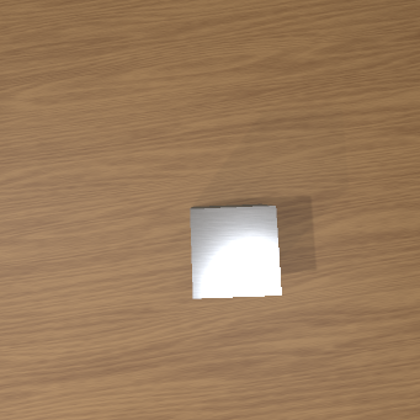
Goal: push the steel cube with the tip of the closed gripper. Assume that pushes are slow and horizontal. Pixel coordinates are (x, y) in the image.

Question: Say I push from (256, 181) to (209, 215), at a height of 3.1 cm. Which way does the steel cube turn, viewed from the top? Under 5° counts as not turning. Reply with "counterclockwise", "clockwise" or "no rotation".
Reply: counterclockwise
